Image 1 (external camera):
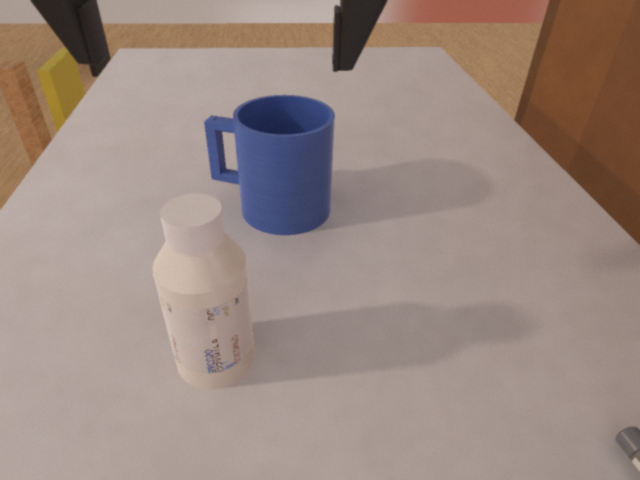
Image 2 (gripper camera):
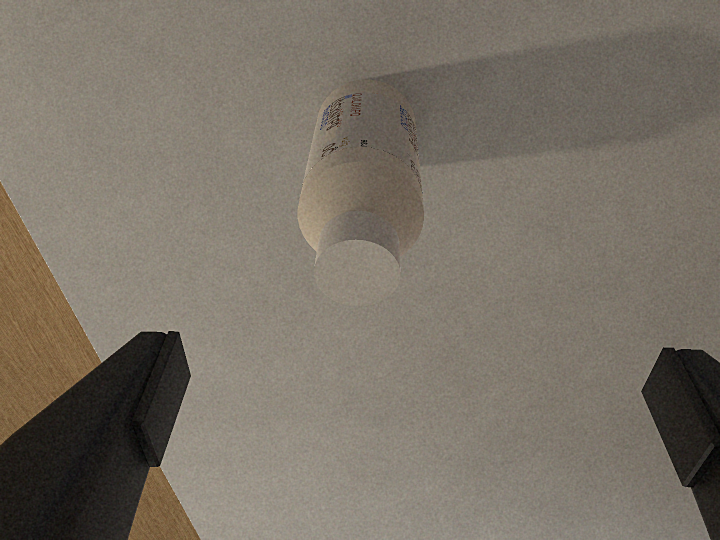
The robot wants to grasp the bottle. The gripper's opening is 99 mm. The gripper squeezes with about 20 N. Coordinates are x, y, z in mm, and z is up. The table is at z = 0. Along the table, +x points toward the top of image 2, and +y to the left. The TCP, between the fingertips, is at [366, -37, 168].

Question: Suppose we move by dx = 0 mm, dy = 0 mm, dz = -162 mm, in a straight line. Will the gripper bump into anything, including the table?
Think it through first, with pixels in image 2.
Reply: Path of the gripper's tip: [416, 361] to [401, 79]
Height above the table: 168 mm to 6 mm
After 120 mm, the body of the gripper hits the bottle at [355, 239].
Answer: Yes.

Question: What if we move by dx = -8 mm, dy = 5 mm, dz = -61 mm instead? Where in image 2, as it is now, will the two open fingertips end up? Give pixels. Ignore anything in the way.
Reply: [229, 222] and [552, 231]

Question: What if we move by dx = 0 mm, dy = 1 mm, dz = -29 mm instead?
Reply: [214, 268] and [606, 280]
